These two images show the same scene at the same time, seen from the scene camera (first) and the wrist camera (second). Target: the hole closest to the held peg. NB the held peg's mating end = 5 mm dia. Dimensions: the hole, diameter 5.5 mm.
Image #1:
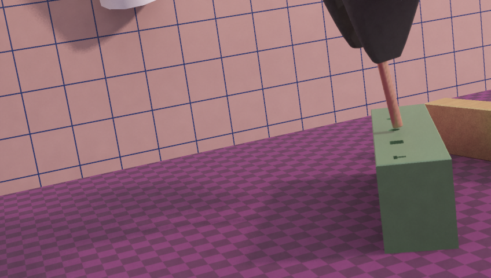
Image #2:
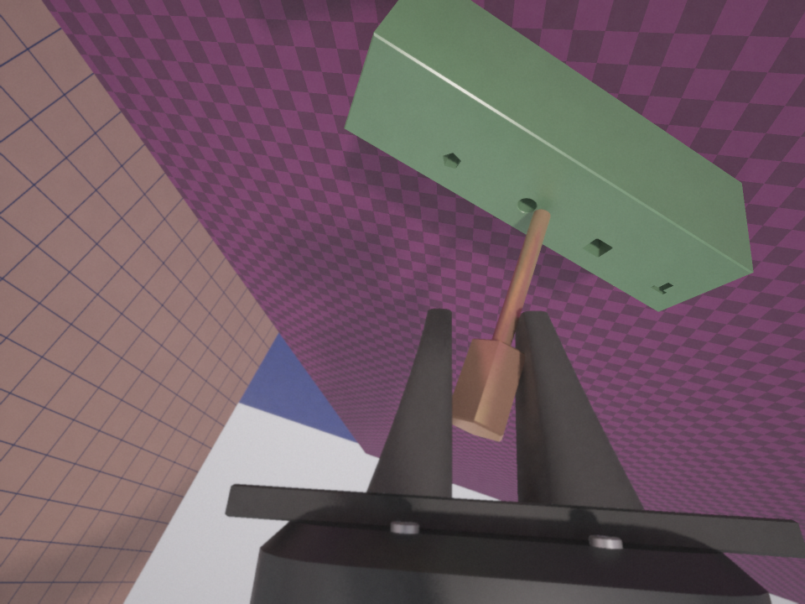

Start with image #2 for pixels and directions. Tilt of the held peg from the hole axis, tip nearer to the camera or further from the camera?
Nearer
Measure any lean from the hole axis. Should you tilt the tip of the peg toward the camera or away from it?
away
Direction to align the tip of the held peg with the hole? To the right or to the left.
Left
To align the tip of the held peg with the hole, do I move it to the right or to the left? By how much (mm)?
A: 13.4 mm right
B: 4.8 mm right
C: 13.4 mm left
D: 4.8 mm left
D
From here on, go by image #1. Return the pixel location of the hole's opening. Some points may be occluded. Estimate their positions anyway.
(393, 129)
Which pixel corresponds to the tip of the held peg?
(397, 126)
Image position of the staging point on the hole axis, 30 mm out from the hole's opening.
(387, 69)
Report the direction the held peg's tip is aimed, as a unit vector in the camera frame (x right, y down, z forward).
[0.27, 0.95, 0.18]
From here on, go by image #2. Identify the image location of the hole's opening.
(526, 205)
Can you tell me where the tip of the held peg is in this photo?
(542, 214)
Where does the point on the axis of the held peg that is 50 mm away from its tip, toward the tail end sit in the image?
(492, 370)
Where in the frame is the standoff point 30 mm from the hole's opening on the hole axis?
(506, 284)
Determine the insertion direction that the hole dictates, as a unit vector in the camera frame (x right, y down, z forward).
[0.33, -0.80, 0.50]
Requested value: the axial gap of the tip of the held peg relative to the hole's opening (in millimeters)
2.2 mm
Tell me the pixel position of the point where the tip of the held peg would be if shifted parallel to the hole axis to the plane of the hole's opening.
(543, 209)
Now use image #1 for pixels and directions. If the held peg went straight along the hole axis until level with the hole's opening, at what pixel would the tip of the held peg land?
(398, 131)
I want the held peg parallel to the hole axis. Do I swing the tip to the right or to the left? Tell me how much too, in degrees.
Left, 7.7°
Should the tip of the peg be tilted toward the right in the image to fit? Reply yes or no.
no
